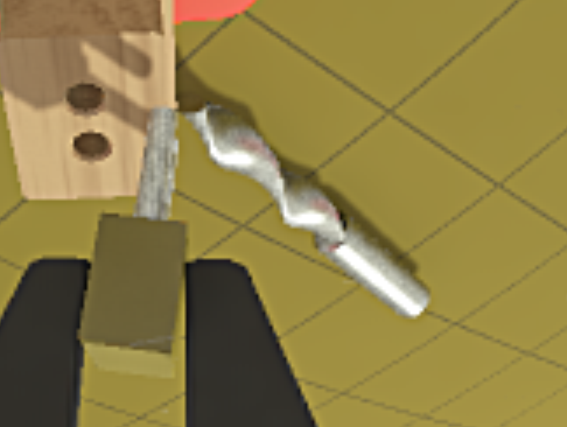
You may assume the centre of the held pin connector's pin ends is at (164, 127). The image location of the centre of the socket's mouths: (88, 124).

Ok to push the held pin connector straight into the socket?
Not yet. Swing the held pin connector's back end 11 deg right and 21 deg towards the camera, pivoting on its tip. Move the held pin connector 9 mm left and 1 mm away from the camera. Then guide it straight in.
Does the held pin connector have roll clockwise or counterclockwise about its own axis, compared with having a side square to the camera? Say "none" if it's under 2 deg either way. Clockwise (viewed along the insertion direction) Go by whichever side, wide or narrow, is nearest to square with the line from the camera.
Counterclockwise
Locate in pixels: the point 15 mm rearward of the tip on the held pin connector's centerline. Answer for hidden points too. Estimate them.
(147, 245)
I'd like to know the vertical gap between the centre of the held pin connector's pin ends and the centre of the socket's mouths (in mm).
2
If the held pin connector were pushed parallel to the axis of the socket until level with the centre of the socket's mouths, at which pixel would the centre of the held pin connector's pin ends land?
(163, 115)
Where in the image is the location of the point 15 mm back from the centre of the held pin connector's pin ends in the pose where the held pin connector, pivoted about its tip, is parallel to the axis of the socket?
(174, 223)
